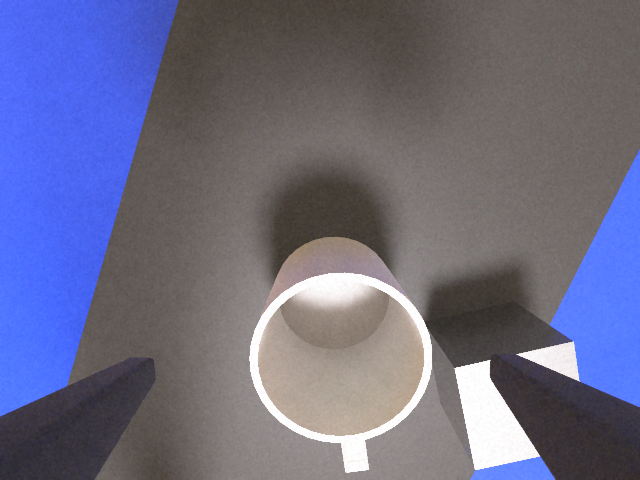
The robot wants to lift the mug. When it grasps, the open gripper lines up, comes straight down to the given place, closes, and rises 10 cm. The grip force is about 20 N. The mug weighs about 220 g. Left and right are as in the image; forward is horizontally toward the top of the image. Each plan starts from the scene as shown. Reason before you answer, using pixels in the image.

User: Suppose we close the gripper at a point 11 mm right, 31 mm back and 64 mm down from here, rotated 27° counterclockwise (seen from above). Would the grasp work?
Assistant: Open fingertips: [254, 404] and [438, 316]
Their height above the table: 84 mm
Way in: clear.
The fingers overlap it by 7 mm from their tips.
Width at the pads: 78 mm
Once gripped, the pads press on it head-on.
Weight: about 220 g
Center of mass: [337, 327], 1 mm horizontally from the middle of where it's gripped
The pads can hold that.
Answer: Yes

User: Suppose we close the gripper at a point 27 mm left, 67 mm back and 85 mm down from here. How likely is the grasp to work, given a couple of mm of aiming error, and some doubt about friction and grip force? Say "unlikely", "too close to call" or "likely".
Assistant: Open fingertips: [180, 405] and [358, 403]
Their height above the table: 63 mm
Way in: a finger hits the mug at [375, 433].
Answer: unlikely

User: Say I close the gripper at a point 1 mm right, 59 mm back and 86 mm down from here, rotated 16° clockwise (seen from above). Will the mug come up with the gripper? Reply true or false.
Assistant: Open fingertips: [235, 369] and [407, 411]
Their height above the table: 62 mm
Way in: clear.
The fingers overlap it by 29 mm from their tips.
Width at the pads: 54 mm
Once gripped, the pads press on it head-on.
Weight: about 220 g
Center of mass: [337, 327], 28 mm horizontally from the middle of where it's gripped
The pads can hold that.
Answer: true

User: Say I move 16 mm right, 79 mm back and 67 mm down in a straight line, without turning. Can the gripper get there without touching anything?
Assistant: Path of the gripper's tip: [322, 367] to [353, 449]
Height above the table: 148 mm to 81 mm
Nothing is in the way.
Answer: Yes

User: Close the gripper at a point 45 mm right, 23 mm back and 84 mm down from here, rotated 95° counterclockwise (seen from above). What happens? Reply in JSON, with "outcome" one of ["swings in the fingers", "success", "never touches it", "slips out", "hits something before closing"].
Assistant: Open fingertips: [403, 235] and [415, 410]
Their height above the table: 64 mm
Way in: clear.
The fingers overlap it by 27 mm from their tips.
They meet a corner or a slope.
That's too steep for friction to hold.
Answer: {"outcome": "slips out"}

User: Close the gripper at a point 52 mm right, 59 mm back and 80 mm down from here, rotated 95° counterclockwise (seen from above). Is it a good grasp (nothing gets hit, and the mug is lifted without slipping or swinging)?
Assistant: Open fingertips: [417, 308] and [427, 476]
Their height above the table: 68 mm
Way in: a finger hits the mug at [422, 320].
Answer: No.

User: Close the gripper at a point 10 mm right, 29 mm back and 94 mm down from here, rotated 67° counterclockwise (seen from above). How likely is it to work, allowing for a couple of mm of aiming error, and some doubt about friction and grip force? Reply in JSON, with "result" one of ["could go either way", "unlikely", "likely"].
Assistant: Open fingertips: [306, 404] and [375, 250]
Their height above the table: 54 mm
Way in: clear.
The fingers overlap it by 37 mm from their tips.
Width at the pads: 78 mm
Once gripped, the pads press on it head-on.
Weight: about 220 g
Center of mass: [337, 327], 8 mm horizontally from the middle of where it's gripped
The pads can hold that.
Answer: {"result": "likely"}
